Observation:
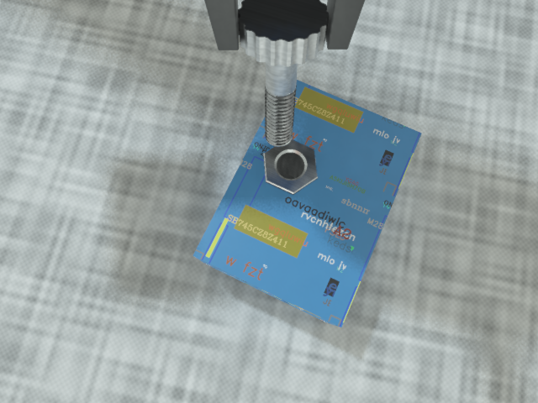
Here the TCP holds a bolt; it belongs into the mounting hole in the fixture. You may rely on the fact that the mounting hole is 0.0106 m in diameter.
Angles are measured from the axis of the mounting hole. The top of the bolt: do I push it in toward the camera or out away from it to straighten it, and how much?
In toward the camera, 18 degrees
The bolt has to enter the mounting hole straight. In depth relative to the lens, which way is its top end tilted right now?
Away from the lens
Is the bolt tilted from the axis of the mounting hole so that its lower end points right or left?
right
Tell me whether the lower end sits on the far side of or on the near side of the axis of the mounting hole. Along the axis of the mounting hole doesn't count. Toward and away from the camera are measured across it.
far side
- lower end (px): (278, 137)
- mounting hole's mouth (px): (290, 164)
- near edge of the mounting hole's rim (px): (288, 178)
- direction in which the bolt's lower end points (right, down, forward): [0.00, 0.53, 0.85]
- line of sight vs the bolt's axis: 41°
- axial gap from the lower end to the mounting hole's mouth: 5.9 mm
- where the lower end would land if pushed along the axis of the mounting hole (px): (278, 143)
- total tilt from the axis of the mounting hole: 18°
